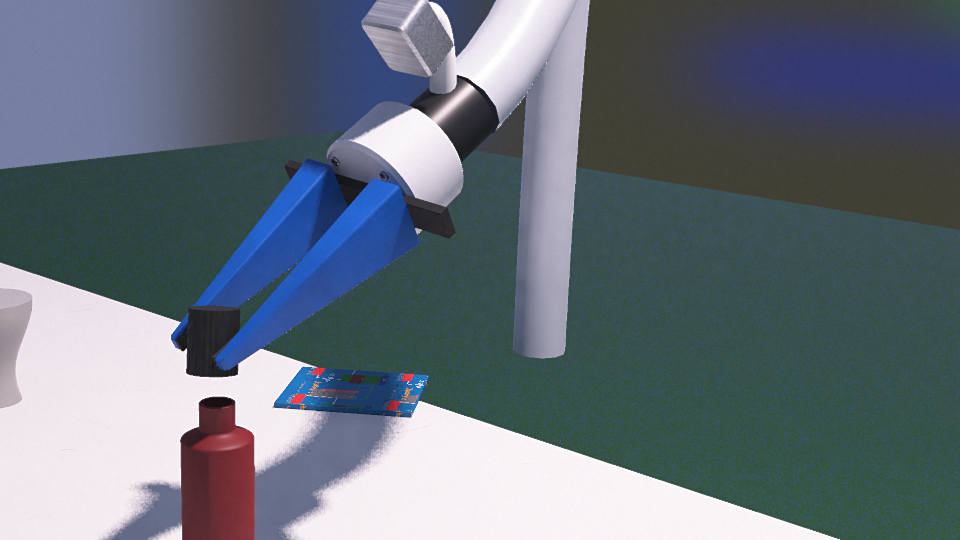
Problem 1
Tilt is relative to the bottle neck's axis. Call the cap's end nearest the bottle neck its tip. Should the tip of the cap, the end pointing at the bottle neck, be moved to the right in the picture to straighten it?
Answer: Yes

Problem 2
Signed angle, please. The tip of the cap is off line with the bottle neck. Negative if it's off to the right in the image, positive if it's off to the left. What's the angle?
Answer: 2.6°

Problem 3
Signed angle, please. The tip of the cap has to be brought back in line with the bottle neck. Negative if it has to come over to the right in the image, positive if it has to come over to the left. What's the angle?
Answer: -2.6°

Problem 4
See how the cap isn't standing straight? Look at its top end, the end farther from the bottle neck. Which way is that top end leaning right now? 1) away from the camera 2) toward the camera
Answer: 1

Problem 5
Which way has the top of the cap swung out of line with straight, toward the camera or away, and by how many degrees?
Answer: Away from the camera, 9.9°

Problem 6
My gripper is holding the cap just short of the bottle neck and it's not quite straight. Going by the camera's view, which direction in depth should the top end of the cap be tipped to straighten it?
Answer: Toward the camera

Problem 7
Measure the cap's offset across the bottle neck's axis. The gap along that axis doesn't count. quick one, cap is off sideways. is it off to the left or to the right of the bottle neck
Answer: to the left
